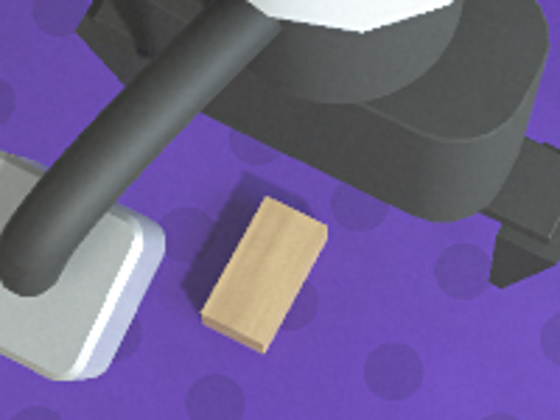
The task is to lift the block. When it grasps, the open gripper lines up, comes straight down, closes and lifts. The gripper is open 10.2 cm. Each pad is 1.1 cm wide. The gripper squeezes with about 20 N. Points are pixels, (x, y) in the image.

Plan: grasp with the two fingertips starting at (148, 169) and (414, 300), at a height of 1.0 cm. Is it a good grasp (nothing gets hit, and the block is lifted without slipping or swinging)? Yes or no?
Yes
